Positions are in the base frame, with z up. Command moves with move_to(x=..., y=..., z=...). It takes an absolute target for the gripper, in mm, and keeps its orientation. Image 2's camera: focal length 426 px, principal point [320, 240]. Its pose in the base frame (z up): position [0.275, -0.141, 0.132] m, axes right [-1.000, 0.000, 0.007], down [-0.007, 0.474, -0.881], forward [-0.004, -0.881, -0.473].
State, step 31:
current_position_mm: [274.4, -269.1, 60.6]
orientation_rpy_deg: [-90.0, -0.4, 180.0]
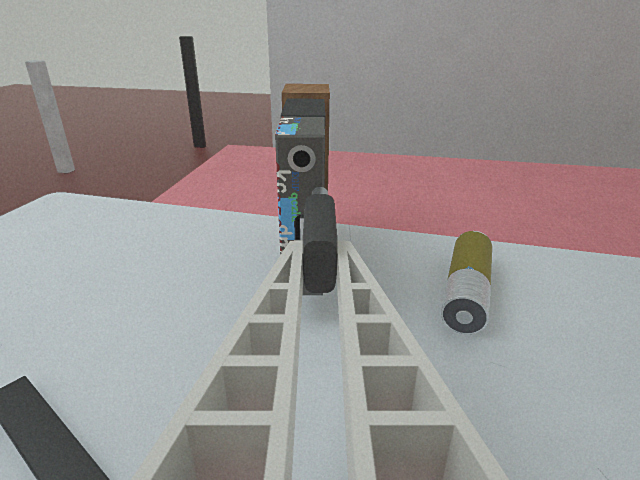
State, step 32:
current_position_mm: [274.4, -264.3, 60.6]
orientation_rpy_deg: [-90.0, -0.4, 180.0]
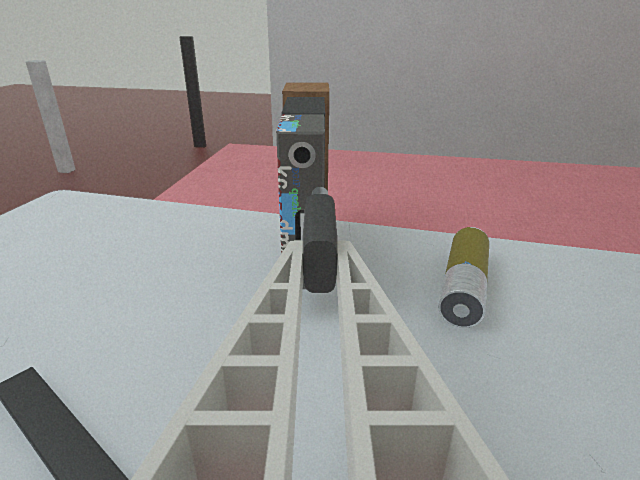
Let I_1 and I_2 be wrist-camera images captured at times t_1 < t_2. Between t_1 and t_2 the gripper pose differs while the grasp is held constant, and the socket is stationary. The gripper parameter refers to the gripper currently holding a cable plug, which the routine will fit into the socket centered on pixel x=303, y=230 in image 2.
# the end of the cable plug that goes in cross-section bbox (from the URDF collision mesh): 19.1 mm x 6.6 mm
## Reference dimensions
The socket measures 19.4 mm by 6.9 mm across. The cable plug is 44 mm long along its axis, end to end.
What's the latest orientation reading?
[-90.0, -0.4, 180.0]
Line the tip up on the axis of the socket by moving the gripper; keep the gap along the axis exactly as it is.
move_to(x=281.6, y=-264.3, z=46.9)
